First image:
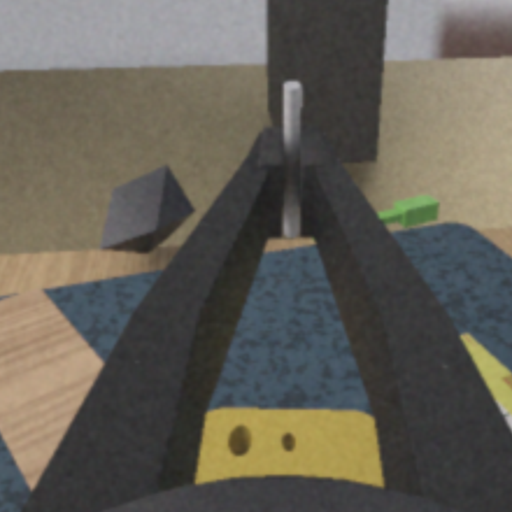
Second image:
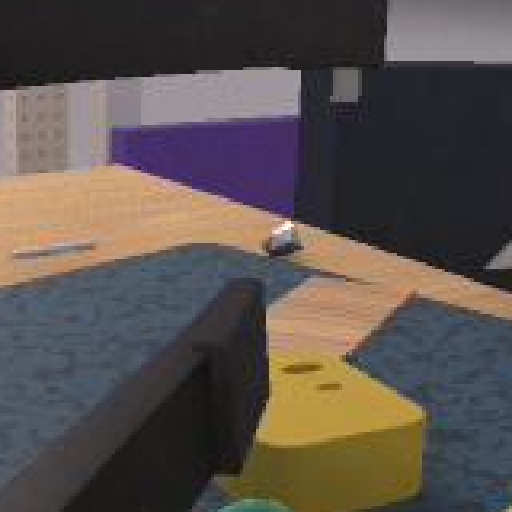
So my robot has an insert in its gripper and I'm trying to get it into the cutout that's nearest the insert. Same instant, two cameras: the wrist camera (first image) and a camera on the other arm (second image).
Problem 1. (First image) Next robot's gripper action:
It's lined up and straight, so guide it straight in.

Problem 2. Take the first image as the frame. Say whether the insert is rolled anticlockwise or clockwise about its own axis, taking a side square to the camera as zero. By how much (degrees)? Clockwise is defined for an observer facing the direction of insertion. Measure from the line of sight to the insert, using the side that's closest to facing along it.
Unclear from this view: probably between 3.0 deg clockwise and 27.0 deg anticlockwise. I'd look again from closer, or from another side.
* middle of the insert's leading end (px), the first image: (291, 231)
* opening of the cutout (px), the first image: (289, 441)
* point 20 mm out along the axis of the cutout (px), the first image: (289, 393)
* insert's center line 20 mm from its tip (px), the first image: (291, 165)
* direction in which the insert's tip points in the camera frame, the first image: [0.00, 0.91, 0.41]
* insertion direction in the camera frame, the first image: [0.00, 0.91, 0.41]
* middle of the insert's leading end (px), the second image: (345, 102)
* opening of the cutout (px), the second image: (330, 386)
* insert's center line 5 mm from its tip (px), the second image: (346, 82)
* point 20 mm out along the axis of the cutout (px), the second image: (333, 317)
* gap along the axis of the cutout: 78 mm
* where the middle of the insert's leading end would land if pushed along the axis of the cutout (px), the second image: (330, 386)
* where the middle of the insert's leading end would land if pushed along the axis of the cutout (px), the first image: (289, 441)
